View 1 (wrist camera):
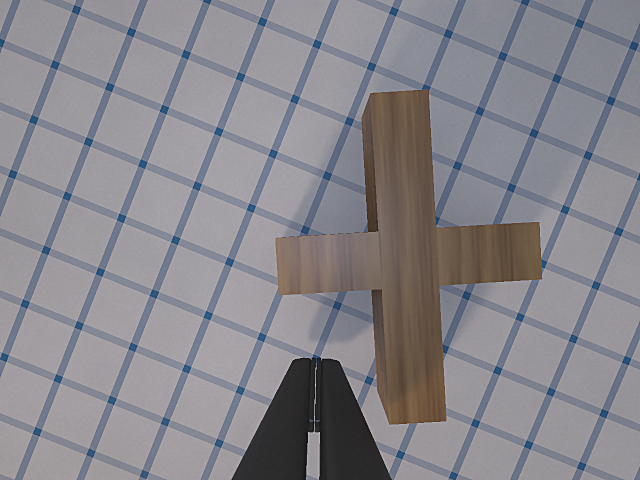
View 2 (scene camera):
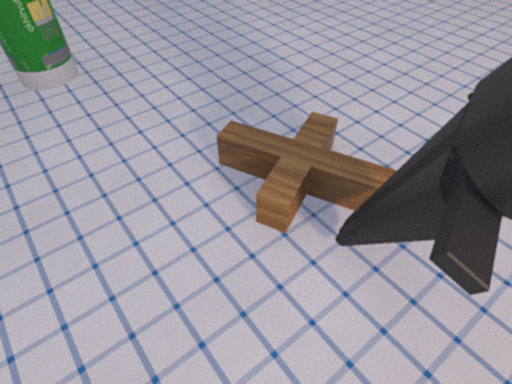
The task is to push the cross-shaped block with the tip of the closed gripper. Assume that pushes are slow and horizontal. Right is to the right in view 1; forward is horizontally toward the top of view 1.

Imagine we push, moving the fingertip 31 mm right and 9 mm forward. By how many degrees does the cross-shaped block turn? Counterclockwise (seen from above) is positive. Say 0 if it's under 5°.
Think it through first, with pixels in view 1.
The push goes from (316, 362) to (405, 337).
In view 1, it goes mostly right.
The center of mass is at (400, 256). Projected to the push's height, it's at (396, 255).
The push's line passes below the center of mass.
Pushing right, below the center of mass, turns it counterclockwise.
Answer: 21
